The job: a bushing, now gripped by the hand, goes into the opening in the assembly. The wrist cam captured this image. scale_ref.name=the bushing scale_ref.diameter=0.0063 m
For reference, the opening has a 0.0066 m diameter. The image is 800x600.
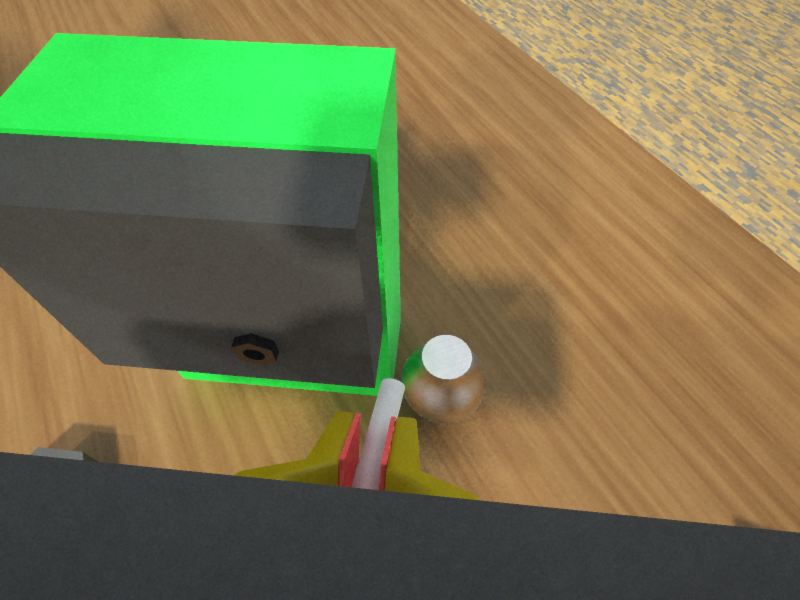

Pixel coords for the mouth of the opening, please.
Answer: [254, 354]

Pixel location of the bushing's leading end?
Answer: [393, 384]

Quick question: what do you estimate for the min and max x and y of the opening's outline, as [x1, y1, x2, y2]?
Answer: [243, 349, 265, 360]

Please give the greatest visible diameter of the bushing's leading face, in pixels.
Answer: 24 px

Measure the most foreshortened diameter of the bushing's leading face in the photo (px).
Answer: 11 px

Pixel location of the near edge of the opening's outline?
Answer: [253, 349]

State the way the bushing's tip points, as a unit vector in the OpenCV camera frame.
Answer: [0.23, -0.78, 0.59]

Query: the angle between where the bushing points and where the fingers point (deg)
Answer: 39 degrees

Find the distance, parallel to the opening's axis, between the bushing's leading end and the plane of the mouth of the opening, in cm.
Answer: 1.05 cm

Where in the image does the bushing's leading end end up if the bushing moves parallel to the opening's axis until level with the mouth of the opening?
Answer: [397, 349]

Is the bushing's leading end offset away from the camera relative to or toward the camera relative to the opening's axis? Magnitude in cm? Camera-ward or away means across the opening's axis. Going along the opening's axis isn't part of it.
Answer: toward, 2.01 cm

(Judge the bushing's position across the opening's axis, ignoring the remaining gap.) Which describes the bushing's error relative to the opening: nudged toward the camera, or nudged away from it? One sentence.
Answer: It's nudged toward the camera.

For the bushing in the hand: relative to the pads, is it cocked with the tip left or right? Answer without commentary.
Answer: right
